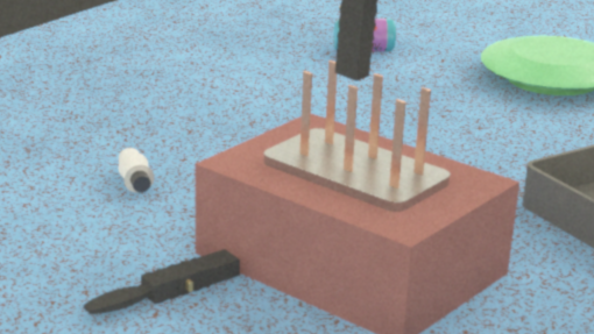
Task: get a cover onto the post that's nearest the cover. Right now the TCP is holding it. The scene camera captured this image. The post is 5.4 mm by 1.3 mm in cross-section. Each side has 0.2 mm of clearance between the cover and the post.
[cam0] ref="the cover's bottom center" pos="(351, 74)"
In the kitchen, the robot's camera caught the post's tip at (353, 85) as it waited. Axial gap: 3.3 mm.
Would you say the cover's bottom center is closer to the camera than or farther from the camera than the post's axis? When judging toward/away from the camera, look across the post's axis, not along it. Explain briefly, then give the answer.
Bottom at (351, 74), post at (353, 85)
Gap along the axis ≈ 3.3 mm
Pushed straight on, it lands at (351, 81)
Its miss has a component of 4.6 px farther from the camera
Scale that way ≈ 0.74 px/mm
Offset = 4.6 / 0.74 = 6.2 mm
Final answer: farther
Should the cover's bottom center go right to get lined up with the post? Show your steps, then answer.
Bottom at (351, 74), post at (353, 85)
Gap along the axis ≈ 3.3 mm
Pushed straight on, it lands at (351, 81)
Its miss has a component of 2.0 px left
Scale that way ≈ 2.08 px/mm
Offset = 2.0 / 2.08 = 1.0 mm
Final answer: yes
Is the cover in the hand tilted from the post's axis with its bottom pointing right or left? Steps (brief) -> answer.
Bottom at (351, 74)
30 mm back along its center line: (357, 16)
If it were straight, that would be at (355, 15)
The difference has a component of 2.4 px right
At about 2.12 px/mm, that's 2.4 / 2.12 = 1.1 mm
Its top leans asin(1.1 / 30) = 2° that way, so its bottom points left
Final answer: left
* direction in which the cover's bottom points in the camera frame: [-0.02, 0.87, 0.49]
